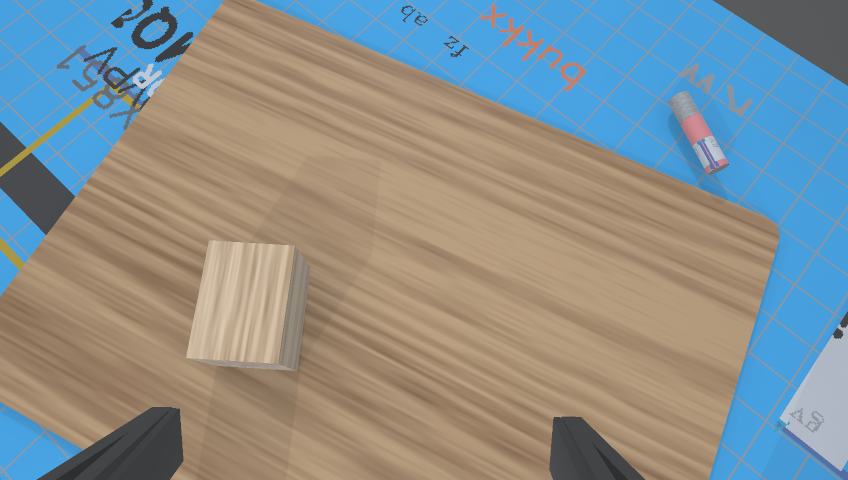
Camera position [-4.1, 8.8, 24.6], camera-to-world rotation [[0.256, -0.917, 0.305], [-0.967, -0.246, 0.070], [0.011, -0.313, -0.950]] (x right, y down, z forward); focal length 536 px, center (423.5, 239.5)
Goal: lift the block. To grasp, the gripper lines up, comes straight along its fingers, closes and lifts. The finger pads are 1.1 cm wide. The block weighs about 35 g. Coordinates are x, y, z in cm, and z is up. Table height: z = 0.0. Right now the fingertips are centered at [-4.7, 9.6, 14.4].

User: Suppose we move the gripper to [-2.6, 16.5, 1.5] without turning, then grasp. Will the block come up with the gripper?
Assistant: Yes.

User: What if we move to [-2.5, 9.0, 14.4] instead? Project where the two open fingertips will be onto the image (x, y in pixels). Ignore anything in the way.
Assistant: [259, 323] and [604, 331]

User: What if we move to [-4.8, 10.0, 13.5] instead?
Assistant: [182, 433] and [521, 441]
